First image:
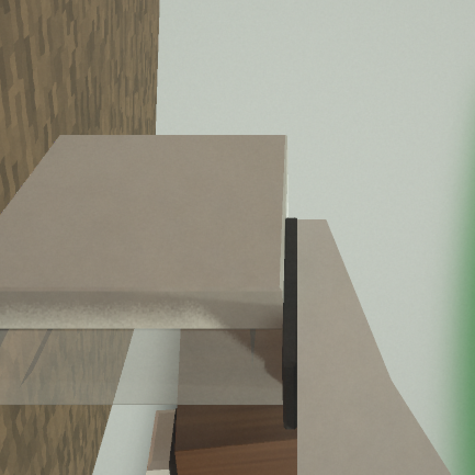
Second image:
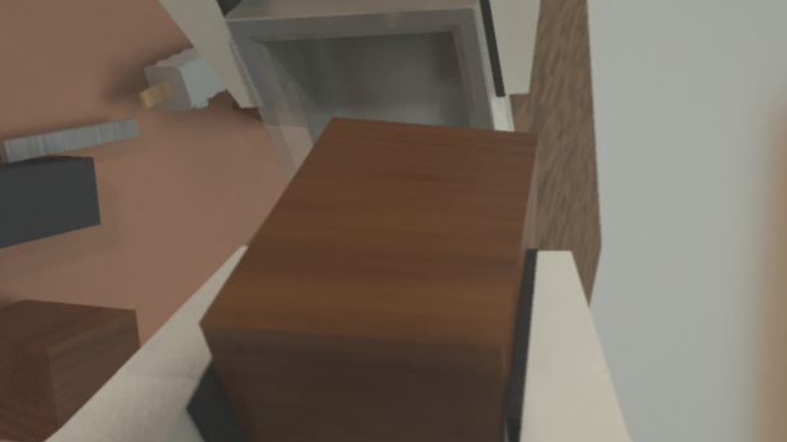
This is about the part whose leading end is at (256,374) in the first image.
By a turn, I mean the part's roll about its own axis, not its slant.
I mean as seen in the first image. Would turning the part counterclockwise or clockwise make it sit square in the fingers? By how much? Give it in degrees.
Clockwise, 3 deg
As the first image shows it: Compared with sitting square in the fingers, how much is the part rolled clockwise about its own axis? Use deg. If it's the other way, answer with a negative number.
-3
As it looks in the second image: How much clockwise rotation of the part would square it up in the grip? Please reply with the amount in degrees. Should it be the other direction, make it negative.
-3
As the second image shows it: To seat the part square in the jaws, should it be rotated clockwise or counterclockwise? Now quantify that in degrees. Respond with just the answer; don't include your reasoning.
Counterclockwise, 3 deg
